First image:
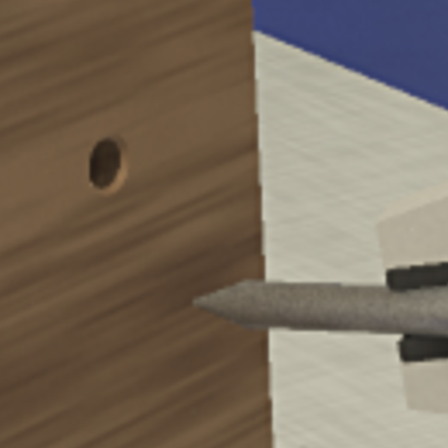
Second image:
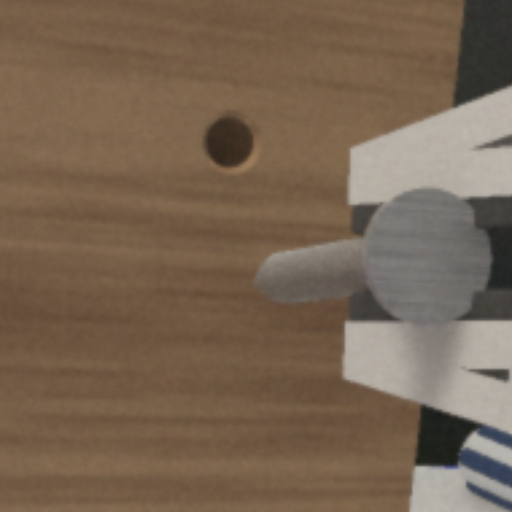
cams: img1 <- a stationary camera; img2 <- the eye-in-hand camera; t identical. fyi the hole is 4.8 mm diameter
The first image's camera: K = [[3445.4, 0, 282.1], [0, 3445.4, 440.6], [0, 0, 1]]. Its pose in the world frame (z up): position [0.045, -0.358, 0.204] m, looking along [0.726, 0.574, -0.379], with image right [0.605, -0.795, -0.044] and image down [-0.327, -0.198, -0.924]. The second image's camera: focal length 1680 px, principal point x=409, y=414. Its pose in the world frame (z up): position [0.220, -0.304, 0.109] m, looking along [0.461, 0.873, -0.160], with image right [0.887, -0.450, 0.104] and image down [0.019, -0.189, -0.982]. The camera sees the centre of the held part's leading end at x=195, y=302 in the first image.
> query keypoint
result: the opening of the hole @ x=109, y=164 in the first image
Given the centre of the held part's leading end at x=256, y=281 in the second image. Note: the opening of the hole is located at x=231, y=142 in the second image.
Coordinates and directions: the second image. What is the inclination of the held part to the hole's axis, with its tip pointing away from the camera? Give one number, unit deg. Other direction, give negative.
+3.6
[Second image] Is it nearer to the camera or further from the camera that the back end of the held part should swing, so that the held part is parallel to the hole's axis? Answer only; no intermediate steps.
further
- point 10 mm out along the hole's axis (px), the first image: x=192, y=181
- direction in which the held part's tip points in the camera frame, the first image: [-0.75, -0.05, 0.66]
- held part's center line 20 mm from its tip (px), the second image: x=344, y=268
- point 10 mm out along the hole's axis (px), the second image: x=272, y=148
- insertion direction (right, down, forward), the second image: [-0.45, -0.19, 0.87]
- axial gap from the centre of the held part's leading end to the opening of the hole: 0.010 m
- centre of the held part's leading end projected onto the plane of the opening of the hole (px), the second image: x=218, y=269
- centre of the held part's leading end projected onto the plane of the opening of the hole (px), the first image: x=115, y=284
